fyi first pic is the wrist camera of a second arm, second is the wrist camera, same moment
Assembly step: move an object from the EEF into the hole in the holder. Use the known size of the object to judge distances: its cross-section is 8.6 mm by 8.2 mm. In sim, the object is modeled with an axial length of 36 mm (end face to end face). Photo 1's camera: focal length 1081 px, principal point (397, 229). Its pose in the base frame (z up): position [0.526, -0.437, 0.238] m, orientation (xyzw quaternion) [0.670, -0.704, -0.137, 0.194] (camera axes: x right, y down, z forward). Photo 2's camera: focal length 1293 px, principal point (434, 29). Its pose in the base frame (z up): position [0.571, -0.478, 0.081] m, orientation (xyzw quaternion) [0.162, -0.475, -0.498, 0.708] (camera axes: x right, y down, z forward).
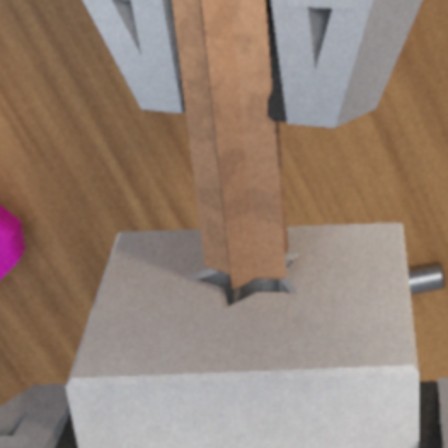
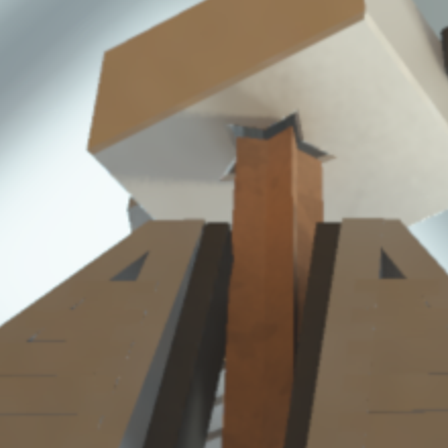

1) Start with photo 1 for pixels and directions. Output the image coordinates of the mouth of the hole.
(248, 274)
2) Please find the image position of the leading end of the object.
(251, 268)
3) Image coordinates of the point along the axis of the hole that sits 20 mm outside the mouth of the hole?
(231, 87)
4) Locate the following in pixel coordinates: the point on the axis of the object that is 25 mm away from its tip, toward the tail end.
(227, 27)
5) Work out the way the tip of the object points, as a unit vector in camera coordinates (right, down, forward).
[0.01, 0.86, 0.51]
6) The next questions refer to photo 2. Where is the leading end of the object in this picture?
(274, 156)
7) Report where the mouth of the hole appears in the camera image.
(273, 155)
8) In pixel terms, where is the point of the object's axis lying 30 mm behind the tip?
(271, 416)
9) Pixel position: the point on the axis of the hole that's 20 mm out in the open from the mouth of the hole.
(272, 314)
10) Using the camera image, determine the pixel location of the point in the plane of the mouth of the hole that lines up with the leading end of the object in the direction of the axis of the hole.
(274, 152)
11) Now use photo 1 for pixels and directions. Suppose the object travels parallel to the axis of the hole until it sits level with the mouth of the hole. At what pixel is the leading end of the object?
(251, 273)
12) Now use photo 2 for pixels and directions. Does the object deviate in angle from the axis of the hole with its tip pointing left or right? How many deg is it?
0°
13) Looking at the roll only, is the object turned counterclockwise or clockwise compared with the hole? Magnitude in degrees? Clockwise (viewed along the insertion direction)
0°
